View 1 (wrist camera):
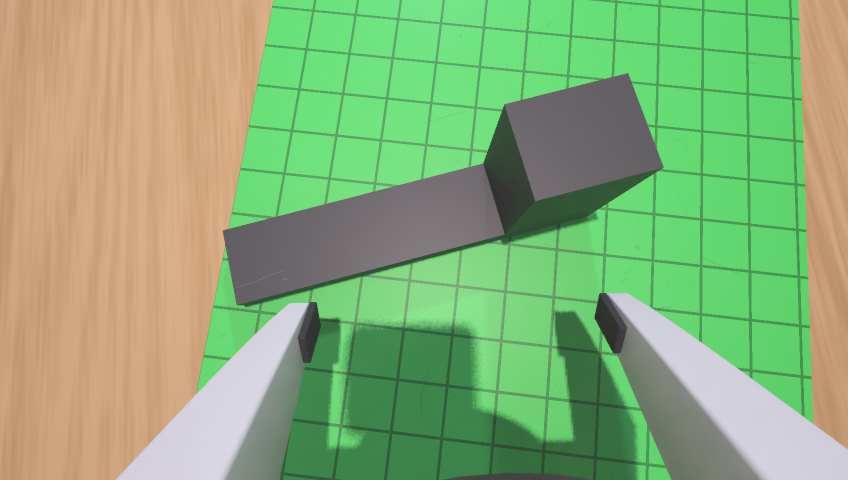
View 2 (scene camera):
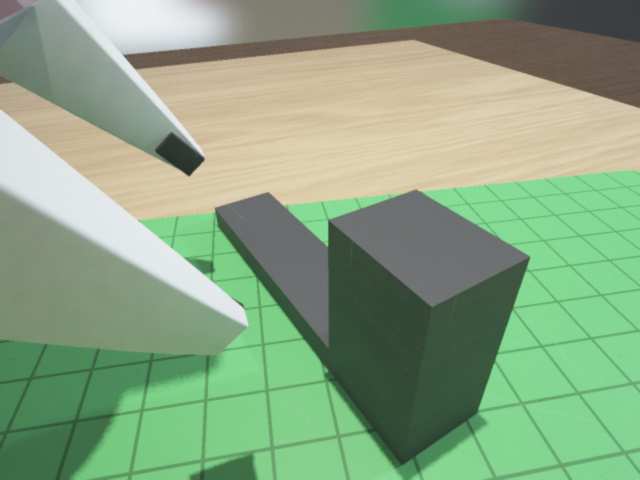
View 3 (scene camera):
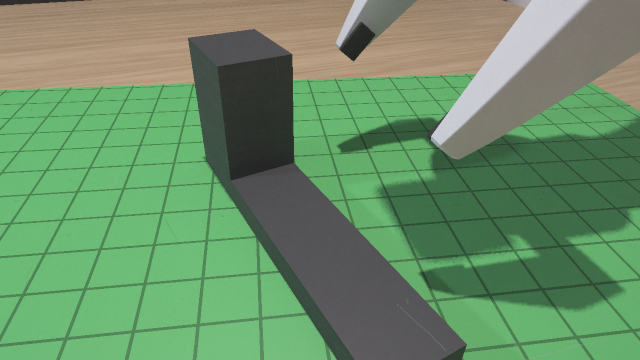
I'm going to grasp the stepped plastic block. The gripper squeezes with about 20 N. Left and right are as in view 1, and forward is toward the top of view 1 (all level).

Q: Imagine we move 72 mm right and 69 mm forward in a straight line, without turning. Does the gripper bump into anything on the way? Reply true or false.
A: true
